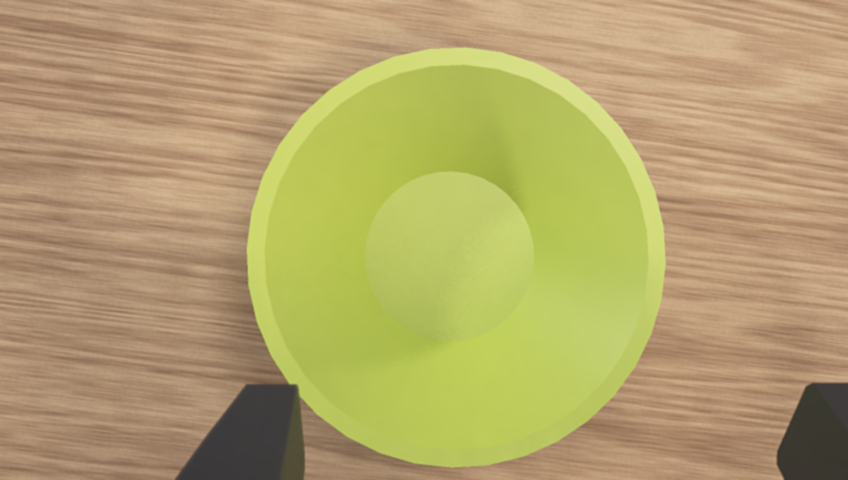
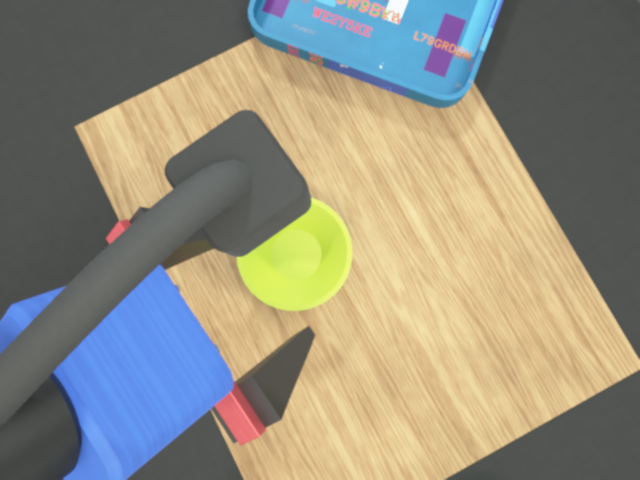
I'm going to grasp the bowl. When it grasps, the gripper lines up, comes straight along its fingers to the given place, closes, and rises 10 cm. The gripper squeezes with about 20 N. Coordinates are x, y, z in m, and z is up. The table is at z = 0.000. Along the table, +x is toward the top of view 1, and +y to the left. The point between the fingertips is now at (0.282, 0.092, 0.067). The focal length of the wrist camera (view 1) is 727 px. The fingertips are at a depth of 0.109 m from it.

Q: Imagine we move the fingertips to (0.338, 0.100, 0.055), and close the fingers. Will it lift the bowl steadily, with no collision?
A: No

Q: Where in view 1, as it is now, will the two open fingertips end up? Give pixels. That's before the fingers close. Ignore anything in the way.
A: (265, 67) and (704, 73)
